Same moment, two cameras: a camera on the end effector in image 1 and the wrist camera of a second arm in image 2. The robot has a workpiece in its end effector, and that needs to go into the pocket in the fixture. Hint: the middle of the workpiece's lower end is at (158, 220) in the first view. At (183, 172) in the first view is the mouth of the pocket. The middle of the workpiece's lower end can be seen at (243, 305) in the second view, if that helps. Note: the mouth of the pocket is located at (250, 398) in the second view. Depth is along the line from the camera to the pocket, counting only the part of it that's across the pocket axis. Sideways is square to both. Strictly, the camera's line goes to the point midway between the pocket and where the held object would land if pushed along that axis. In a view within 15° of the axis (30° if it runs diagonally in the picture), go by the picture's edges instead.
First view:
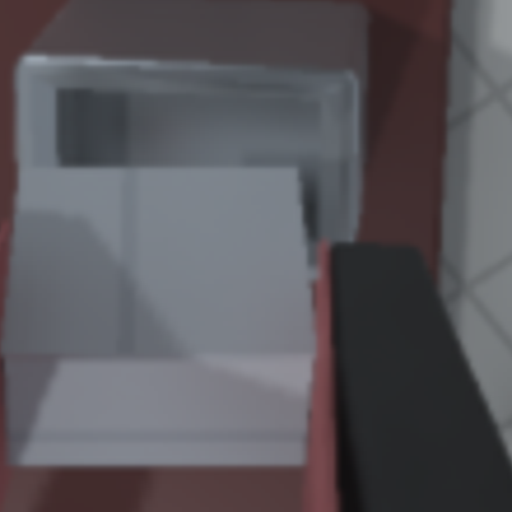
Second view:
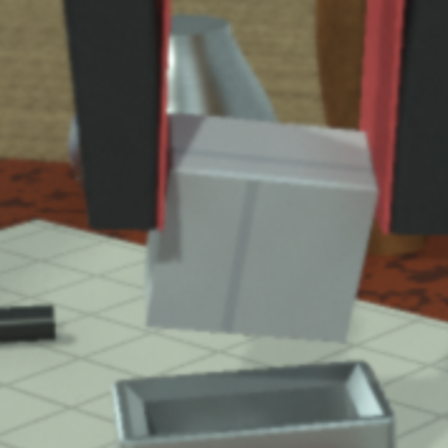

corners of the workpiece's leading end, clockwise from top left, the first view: (20, 164), (297, 165), (289, 272), (26, 272)
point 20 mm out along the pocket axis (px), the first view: (149, 257)
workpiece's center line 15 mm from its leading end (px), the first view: (158, 343)
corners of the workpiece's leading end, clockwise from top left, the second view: (143, 266), (335, 283), (345, 344), (145, 328)
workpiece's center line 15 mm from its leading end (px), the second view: (262, 202)
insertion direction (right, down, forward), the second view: [0.01, 0.97, 0.26]
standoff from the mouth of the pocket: 12 mm
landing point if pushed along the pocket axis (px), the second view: (247, 398)
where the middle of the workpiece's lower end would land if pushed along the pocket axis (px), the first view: (178, 171)
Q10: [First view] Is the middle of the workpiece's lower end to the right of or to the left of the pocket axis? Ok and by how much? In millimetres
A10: 0 mm
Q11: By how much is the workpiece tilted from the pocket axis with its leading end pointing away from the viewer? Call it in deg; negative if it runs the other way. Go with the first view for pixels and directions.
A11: -14.7
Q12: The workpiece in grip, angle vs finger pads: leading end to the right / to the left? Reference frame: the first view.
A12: left
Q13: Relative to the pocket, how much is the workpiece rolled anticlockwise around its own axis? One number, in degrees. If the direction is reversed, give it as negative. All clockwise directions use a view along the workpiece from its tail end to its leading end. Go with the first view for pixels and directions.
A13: -2.2
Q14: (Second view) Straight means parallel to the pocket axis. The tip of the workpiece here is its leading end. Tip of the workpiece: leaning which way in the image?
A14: Left
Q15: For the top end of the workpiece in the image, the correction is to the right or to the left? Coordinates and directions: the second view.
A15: left
